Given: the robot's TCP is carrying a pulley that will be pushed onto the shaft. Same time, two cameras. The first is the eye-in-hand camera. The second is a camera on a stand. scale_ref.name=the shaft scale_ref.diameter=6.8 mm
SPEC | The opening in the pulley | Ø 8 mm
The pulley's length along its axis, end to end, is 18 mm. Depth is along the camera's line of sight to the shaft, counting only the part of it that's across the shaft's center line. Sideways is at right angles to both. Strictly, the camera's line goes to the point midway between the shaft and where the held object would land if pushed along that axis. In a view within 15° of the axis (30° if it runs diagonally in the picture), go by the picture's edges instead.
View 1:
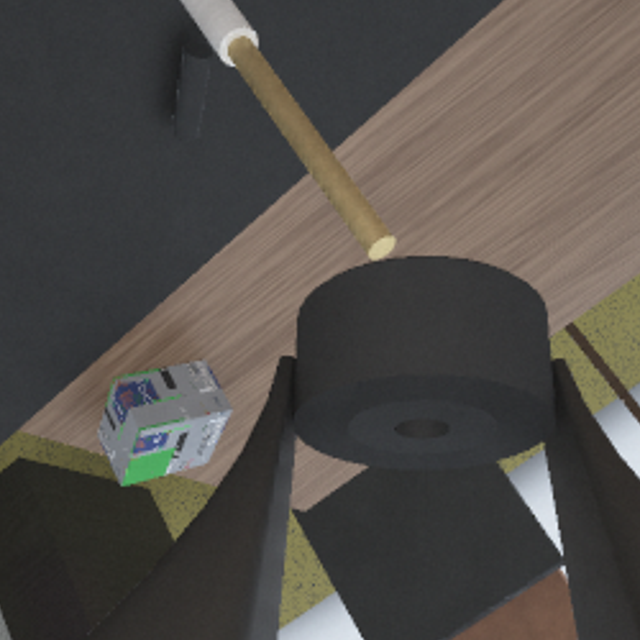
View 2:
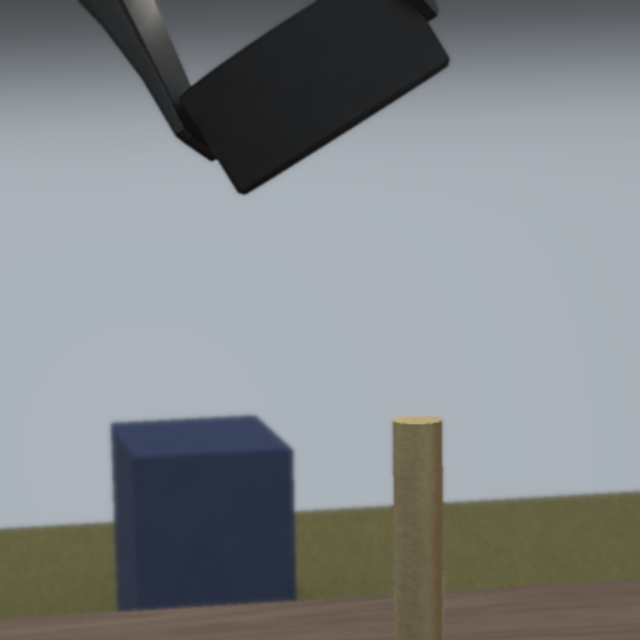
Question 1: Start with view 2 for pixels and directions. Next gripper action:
Tilt the pulley's tail end 31° right, pivoting on its leading end. Shift the pulley 9.6 mm right and 38.2 mm closer to the camera. Then push it straight on.
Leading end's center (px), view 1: (421, 320)
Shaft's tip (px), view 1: (381, 248)
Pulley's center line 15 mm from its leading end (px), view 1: (422, 412)
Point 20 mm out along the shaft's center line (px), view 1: (431, 318)
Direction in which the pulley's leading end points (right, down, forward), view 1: [0.02, -0.92, 0.38]
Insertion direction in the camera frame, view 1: [-0.49, -0.78, 0.38]
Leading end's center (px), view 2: (346, 131)
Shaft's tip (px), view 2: (417, 419)
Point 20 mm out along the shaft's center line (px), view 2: (415, 271)
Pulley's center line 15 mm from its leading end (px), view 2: (293, 45)
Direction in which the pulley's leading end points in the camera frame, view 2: [0.53, 0.84, 0.07]
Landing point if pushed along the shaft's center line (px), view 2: (349, 379)
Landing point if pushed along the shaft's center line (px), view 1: (304, 155)
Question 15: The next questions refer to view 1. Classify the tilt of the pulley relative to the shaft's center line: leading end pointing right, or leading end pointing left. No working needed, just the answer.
Right
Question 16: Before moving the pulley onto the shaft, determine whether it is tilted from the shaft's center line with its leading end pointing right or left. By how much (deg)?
Right, 30°
